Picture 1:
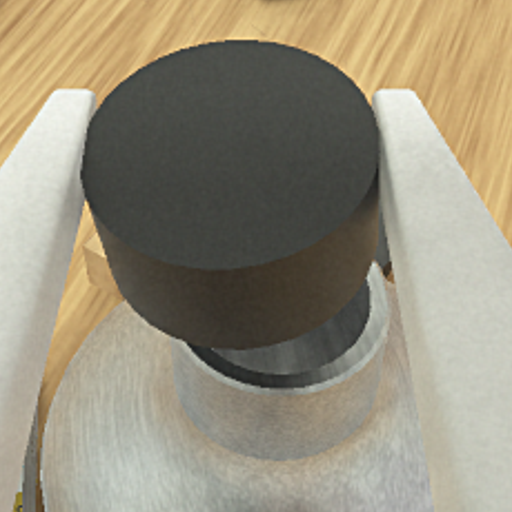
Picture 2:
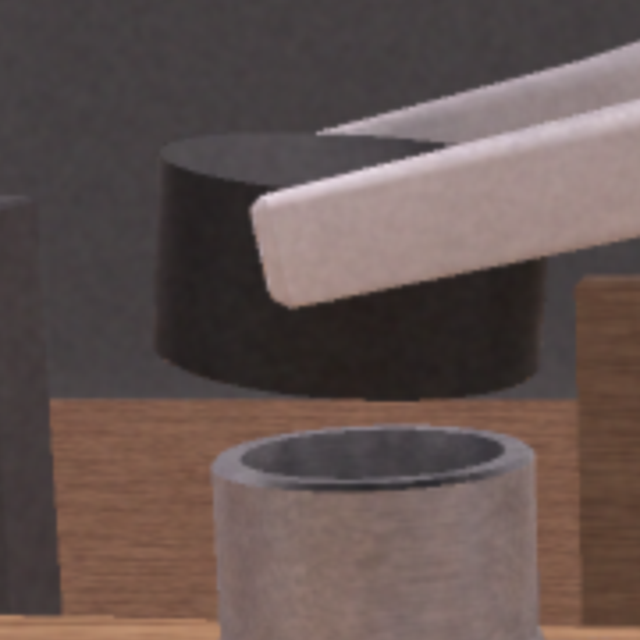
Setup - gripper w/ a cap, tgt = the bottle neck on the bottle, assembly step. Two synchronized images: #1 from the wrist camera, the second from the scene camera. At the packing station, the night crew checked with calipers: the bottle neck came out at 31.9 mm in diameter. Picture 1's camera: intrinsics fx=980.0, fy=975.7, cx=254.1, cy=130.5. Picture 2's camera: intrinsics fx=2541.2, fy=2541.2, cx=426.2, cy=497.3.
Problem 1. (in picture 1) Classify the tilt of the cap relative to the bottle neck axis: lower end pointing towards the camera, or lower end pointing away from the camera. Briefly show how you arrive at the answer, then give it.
If it were straight, the cap would be seen about 40° from end-on
It's seen about 36° from end-on
Its rear end leans 40 - 36 = 4° towards the camera, so its lower end points away from the camera
=> Away

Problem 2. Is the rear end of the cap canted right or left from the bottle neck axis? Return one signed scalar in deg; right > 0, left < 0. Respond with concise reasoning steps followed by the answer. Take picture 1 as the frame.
Lower end at (242, 230)
10 mm back along its center line: (235, 185)
If it were straight, that would be at (241, 180)
The difference has a component of 6.7 px left
At about 7.73 px/mm, that's 6.7 / 7.73 = 0.9 mm
Its rear end leans asin(0.9 / 10) = 5° that way, so its lower end points right
=> -5

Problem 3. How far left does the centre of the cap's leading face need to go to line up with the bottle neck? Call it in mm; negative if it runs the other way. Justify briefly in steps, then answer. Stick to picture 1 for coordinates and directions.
Lower end at (242, 230), bottle neck at (279, 294)
Gap along the axis ≈ 10.7 mm
Pushed straight on, it lands at (242, 278)
Its miss has a component of 37.4 px left
Scale that way ≈ 6.98 px/mm
Offset = 37.4 / 6.98 = 5.4 mm
=> -5.4

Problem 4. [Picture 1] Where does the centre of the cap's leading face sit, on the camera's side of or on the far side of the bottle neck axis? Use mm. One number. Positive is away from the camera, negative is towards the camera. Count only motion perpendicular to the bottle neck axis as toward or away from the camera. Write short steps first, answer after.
Picture 1: lower end at (242, 230), bottle neck at (279, 294)
Picture 2: lower end at (346, 354), bottle neck at (372, 452)
Let g be the gap along the axis, d the offset away from picture 1's camera, and s the offset to the right in picture 1
s ≈ -5.4 mm
In picture 1 it looks 8.5 mm out along the axis: 0.6 g + 0.8 d + 0.03 s = 8.5
In picture 2 it looks 9.5 mm out along the axis: 0.98 g - 0.02 d + 0.18 s = 9.5
Solving: g = 10.7 mm, d = 2.8 mm
=> 2.8
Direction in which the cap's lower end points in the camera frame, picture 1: [0.08, 0.66, 0.75]
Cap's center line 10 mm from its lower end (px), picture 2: (352, 251)
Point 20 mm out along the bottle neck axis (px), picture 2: (365, 250)
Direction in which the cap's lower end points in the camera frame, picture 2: [-0.06, 0.96, 0.27]
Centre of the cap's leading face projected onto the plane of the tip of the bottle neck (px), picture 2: (350, 464)

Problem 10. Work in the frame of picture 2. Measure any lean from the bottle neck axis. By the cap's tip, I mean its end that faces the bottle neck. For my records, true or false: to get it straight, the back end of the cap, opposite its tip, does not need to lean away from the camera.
False

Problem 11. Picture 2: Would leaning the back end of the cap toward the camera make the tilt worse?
Yes
